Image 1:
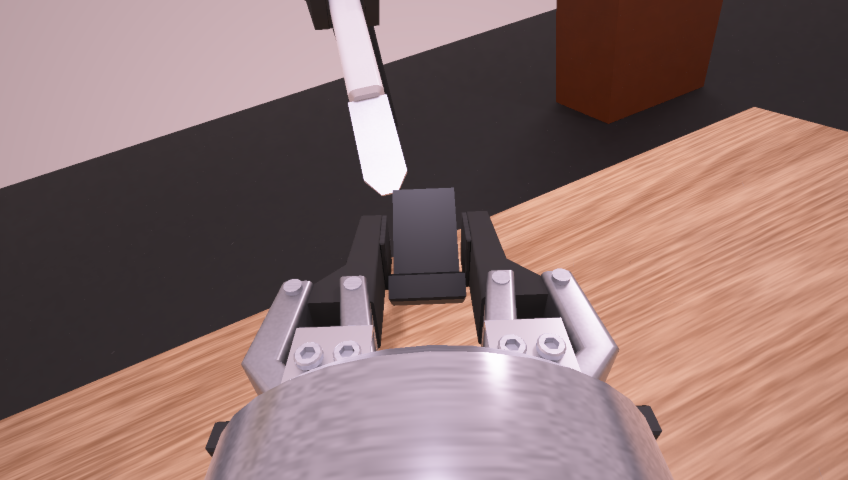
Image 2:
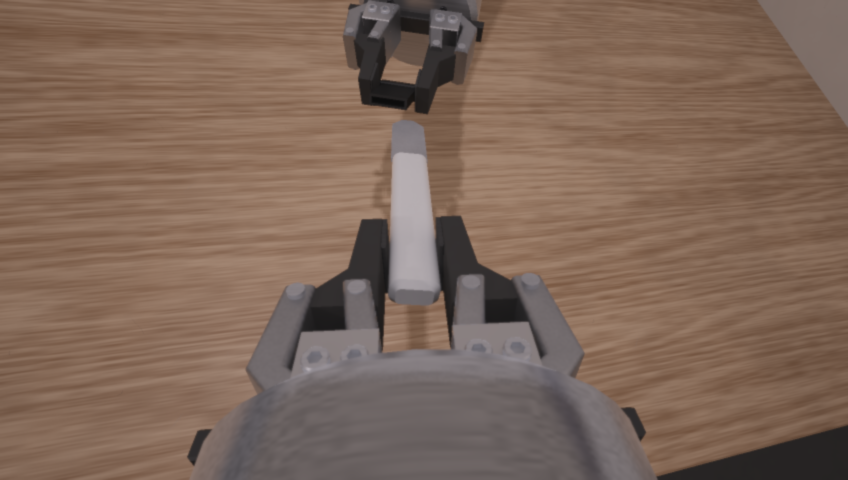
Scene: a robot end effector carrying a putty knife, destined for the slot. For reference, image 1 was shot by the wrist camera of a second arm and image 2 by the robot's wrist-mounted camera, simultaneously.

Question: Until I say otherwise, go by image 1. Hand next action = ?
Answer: Swing the putty knife's rear end 11 degrees to the right and 8 degrees nearer to the camera, pivoting on its tip. Shift the putty knife 11.9 mm to the right and 8.2 mm nearer to the camera. Then guide it straight in.
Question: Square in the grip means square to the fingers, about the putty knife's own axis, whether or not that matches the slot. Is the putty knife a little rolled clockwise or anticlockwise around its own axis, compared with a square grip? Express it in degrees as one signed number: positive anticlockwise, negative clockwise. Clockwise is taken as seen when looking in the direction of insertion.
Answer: -8
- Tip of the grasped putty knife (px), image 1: [390, 193]
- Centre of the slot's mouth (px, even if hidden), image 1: [423, 192]
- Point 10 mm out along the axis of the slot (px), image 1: [422, 167]
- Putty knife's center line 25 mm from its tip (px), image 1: [377, 141]
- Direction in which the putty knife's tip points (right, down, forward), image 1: [0.23, 0.88, -0.42]
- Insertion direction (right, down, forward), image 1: [0.04, 0.95, -0.32]
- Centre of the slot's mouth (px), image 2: [387, 101]
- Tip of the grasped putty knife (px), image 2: [407, 121]
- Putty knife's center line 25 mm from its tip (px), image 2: [408, 140]
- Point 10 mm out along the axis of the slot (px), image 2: [383, 105]
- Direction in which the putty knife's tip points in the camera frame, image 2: [-0.05, -0.62, 0.78]
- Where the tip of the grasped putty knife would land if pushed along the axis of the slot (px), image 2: [408, 119]
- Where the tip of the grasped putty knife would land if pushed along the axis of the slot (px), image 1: [390, 203]
